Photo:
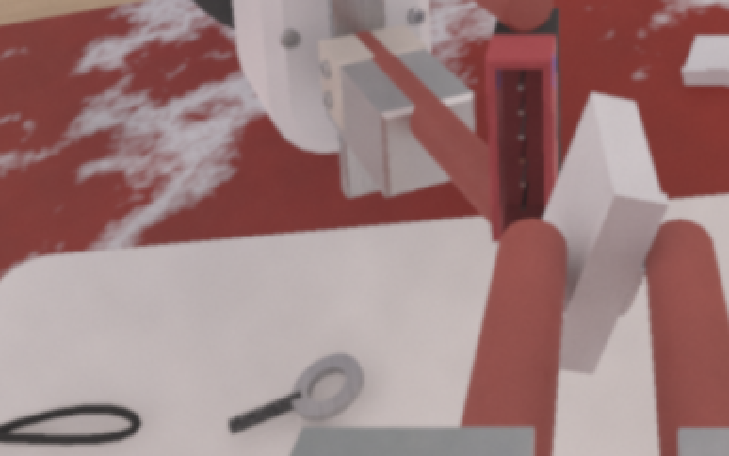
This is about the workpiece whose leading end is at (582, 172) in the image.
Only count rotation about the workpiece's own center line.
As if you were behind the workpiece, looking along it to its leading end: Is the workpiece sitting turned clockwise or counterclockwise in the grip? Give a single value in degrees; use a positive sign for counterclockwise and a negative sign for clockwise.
-19

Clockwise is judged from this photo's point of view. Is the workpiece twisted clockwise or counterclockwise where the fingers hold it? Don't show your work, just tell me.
clockwise

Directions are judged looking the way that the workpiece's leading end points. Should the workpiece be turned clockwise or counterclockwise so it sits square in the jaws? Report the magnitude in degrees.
19° counterclockwise
